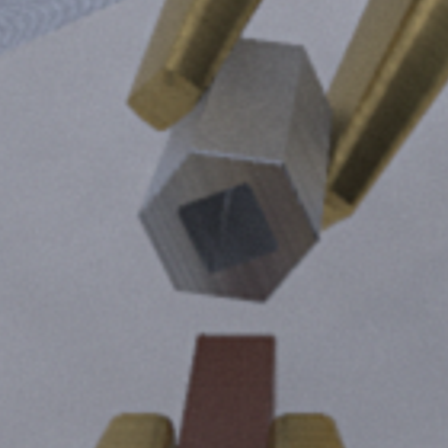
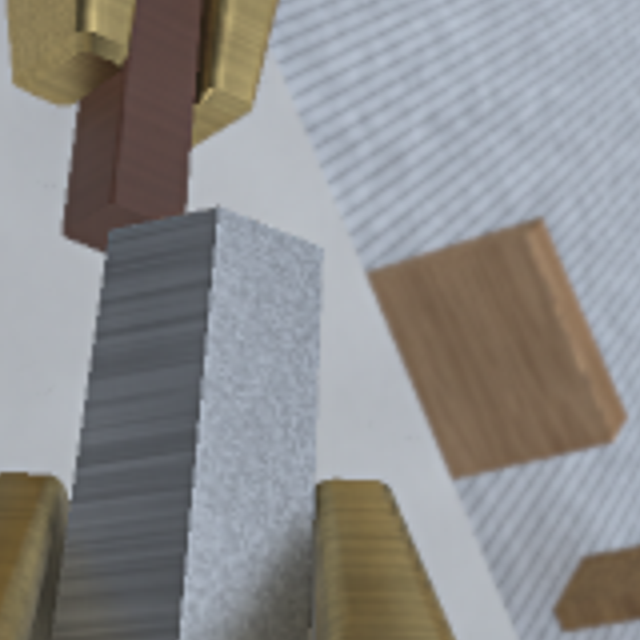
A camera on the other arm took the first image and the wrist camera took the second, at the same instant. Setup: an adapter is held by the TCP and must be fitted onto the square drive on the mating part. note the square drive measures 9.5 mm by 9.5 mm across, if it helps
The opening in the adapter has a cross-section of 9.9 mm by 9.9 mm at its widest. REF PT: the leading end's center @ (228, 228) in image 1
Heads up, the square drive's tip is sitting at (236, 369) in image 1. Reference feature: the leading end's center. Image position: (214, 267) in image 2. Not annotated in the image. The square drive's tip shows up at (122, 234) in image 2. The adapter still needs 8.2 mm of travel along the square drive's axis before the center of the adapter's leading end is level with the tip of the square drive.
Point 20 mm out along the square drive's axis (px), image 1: (246, 283)
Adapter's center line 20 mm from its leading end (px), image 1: (245, 159)
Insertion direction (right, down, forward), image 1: [-0.03, 0.26, -0.96]
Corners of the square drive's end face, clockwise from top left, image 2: (58, 235), (111, 202), (187, 234), (132, 264)
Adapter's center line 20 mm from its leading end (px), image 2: (195, 477)
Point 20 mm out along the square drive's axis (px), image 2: (102, 426)
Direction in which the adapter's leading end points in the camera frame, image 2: [0.07, -0.74, 0.66]
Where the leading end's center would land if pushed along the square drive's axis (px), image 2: (219, 189)
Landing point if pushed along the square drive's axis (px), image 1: (222, 262)
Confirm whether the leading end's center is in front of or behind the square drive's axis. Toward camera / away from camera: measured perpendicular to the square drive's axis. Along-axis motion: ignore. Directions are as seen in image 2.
In front
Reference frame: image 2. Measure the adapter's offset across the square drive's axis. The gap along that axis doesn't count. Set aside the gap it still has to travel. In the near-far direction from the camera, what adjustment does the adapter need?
Move it farther from the camera.
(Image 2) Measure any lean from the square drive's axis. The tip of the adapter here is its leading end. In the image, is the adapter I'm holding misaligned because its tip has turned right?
Yes
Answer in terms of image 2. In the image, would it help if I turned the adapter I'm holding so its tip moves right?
No
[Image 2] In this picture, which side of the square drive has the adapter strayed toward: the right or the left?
It has strayed toward the right.
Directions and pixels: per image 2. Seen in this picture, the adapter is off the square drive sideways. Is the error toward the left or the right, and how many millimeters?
Toward the right, 9 mm
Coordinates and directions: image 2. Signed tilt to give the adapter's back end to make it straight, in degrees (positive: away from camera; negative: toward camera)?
+2°
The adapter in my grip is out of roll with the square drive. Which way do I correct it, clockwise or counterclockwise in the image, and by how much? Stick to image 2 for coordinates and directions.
Counterclockwise, by 23°.
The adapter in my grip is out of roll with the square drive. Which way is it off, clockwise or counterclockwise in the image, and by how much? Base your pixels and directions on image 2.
Clockwise, by 23°.
